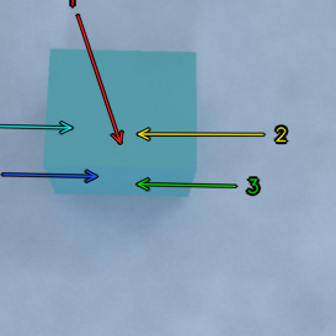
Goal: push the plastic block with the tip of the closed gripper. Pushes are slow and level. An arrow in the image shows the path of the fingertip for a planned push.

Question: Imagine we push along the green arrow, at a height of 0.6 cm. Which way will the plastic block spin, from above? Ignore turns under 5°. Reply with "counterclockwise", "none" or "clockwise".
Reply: clockwise

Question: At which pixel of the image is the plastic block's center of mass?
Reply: (122, 126)

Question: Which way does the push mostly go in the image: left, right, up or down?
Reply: left

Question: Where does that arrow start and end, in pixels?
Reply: From (235, 186) to (138, 184)
